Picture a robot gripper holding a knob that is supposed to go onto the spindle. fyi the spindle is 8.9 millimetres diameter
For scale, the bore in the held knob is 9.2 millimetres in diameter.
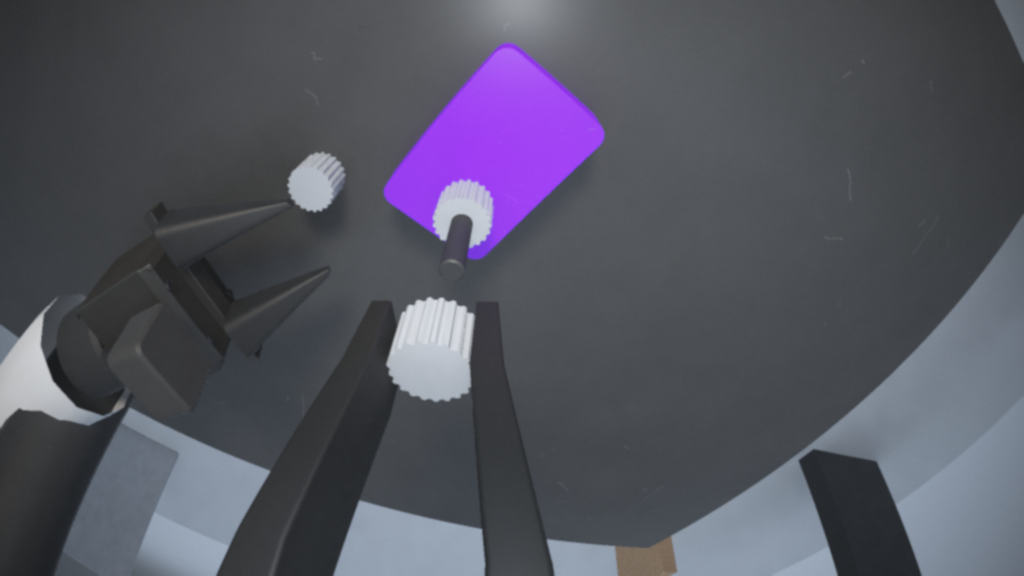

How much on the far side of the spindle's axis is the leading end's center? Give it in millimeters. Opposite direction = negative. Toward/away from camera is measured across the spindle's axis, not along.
0

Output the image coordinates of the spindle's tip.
[451, 271]

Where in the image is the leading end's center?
[439, 329]

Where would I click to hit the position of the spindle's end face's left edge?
[440, 269]

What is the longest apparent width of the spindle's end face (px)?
23 px

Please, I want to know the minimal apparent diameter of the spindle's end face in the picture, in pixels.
18 px

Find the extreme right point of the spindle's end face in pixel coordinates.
[462, 273]

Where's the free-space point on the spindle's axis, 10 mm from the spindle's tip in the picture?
[447, 290]

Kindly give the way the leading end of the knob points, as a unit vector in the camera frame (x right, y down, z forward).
[0.01, -0.61, 0.80]

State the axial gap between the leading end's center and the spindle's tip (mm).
28 mm

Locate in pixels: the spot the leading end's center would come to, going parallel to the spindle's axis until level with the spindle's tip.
[451, 271]

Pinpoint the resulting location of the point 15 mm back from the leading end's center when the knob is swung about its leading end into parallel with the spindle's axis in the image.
[431, 369]
